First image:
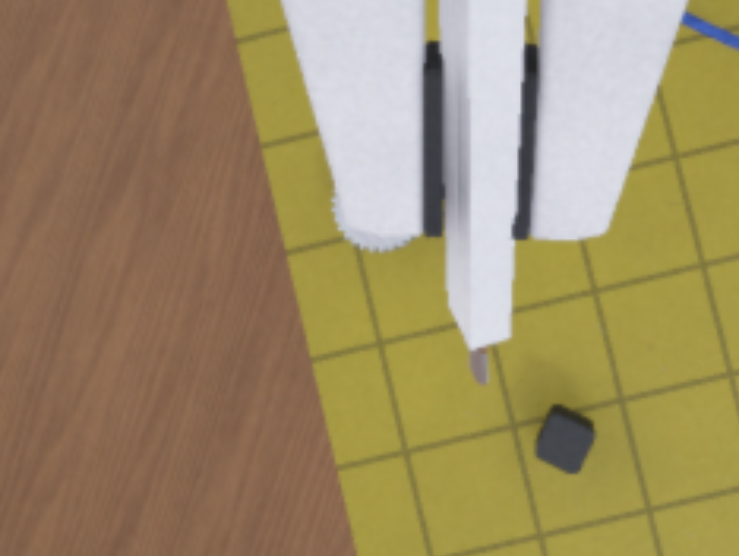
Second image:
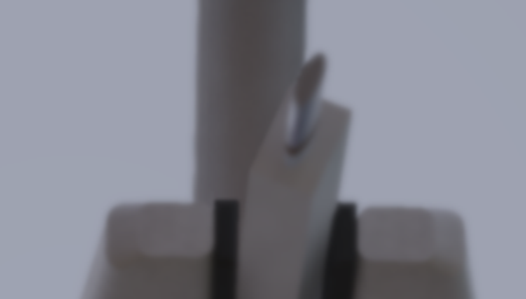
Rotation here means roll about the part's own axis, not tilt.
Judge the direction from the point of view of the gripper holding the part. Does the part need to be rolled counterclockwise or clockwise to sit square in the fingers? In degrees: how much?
22° clockwise

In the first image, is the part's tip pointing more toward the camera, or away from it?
Away
